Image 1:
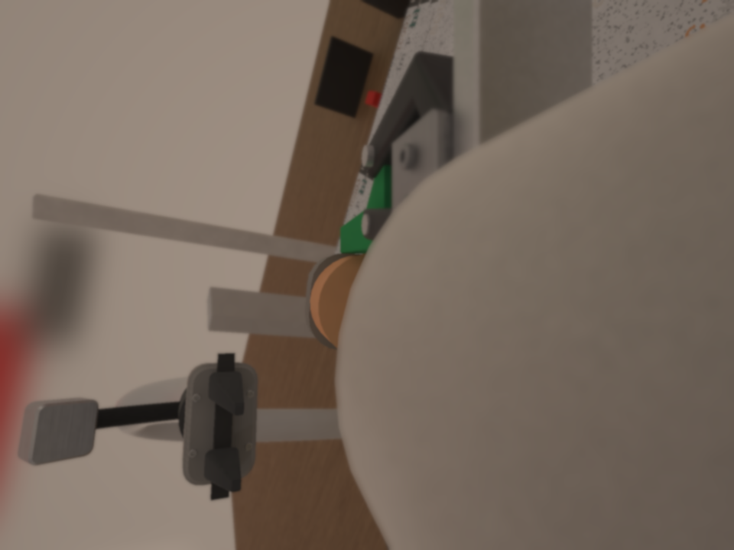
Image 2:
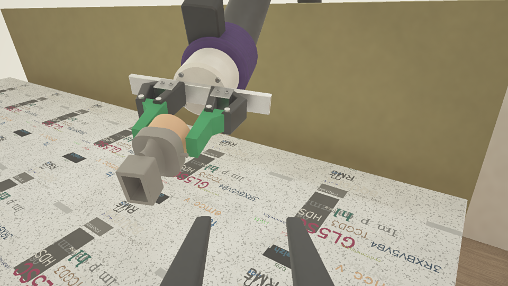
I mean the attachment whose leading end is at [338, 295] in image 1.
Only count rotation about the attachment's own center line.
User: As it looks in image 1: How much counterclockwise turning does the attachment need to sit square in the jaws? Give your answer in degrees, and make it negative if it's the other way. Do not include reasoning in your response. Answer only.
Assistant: 4

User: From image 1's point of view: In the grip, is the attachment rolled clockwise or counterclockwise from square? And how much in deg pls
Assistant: clockwise, 4°

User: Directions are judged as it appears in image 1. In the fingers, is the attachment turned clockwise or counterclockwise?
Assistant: clockwise

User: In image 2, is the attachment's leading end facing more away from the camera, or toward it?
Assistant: toward
